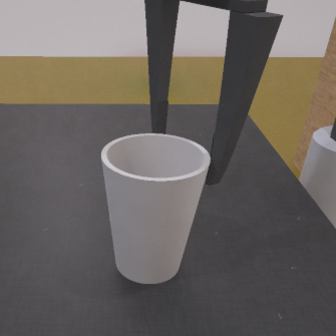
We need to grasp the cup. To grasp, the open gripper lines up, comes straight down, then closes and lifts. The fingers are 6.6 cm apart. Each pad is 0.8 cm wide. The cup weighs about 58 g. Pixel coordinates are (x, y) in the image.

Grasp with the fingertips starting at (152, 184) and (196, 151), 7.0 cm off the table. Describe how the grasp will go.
It's held firmly, and lifts cleanly.
